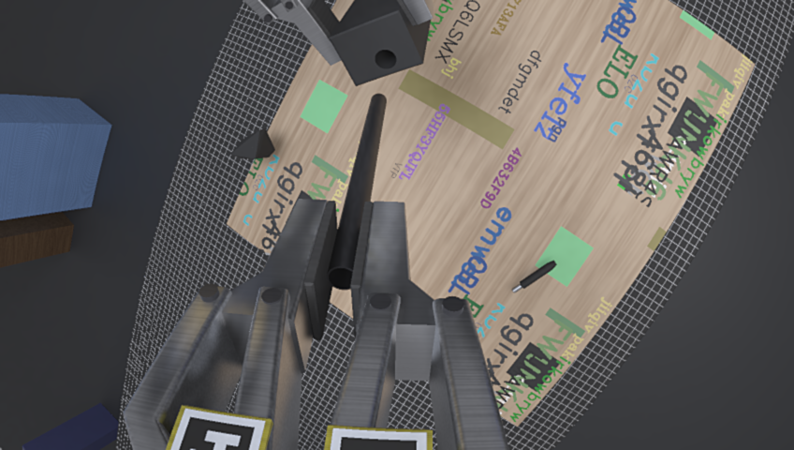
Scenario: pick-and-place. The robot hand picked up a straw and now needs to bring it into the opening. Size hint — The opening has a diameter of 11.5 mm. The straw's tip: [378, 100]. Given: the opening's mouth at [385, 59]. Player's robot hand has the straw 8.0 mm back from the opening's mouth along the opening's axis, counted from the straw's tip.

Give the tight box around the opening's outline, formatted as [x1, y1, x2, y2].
[374, 49, 396, 69]
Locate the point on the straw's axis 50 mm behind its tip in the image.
[370, 139]
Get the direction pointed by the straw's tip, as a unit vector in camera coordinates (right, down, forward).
[0.03, -0.58, 0.81]
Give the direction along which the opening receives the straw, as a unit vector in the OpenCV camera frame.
[0.12, -0.72, 0.68]
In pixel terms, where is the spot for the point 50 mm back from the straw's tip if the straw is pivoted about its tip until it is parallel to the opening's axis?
[361, 157]
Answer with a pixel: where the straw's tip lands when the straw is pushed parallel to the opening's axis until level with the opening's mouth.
[381, 93]
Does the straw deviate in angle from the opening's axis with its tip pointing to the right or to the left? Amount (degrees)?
left, 1°
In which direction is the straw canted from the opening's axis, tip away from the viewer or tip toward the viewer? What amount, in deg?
away, 12°
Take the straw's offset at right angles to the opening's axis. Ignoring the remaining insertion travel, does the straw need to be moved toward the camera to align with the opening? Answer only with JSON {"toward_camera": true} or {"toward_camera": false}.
{"toward_camera": true}
